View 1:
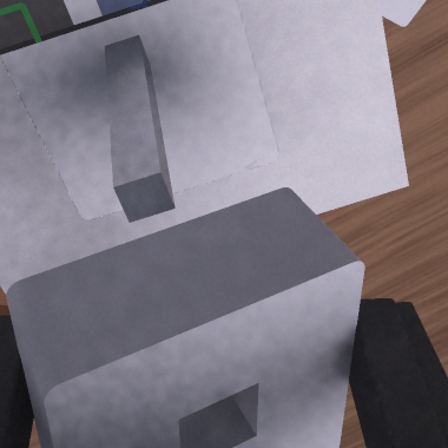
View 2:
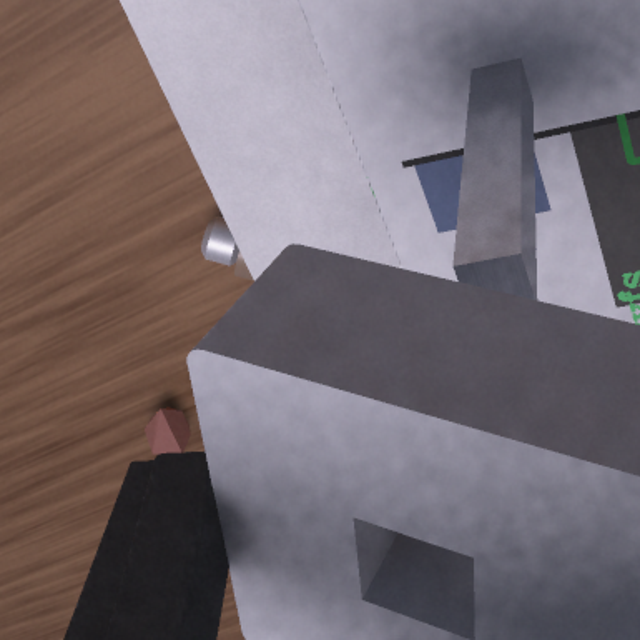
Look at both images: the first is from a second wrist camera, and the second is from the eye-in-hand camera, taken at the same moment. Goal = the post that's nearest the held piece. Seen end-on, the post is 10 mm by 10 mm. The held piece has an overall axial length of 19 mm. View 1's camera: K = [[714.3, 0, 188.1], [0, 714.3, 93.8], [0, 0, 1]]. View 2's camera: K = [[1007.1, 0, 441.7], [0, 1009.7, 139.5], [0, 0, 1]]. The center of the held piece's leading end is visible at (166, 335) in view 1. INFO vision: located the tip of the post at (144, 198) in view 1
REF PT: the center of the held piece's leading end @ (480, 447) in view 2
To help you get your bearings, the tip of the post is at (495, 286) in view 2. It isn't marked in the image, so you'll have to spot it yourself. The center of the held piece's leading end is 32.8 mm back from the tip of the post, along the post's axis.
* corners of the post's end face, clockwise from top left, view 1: (113, 187), (160, 172), (175, 208), (129, 222)
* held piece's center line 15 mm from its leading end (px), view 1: (207, 407)
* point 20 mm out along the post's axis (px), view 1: (153, 268)
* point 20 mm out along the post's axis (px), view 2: (492, 386)
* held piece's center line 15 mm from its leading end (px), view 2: (429, 550)
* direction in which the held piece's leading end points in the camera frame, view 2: [0.39, -0.47, 0.79]
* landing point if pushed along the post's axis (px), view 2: (488, 270)
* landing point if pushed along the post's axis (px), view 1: (150, 208)

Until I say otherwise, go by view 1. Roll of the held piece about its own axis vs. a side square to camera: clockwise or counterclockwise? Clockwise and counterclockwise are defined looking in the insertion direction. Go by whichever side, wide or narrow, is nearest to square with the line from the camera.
clockwise

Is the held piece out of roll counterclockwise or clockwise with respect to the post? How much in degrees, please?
clockwise, 15 degrees

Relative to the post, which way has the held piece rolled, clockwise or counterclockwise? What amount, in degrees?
clockwise, 15 degrees

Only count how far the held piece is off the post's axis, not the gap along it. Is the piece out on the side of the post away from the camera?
Yes

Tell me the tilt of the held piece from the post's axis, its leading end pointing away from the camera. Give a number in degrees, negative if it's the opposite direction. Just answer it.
-1

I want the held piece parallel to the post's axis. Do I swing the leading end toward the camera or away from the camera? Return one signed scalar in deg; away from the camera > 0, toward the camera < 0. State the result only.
1

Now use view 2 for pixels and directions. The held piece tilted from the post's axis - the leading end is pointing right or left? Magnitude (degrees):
right, 19 degrees

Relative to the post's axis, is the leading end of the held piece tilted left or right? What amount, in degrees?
right, 19 degrees

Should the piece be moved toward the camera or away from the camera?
away from the camera
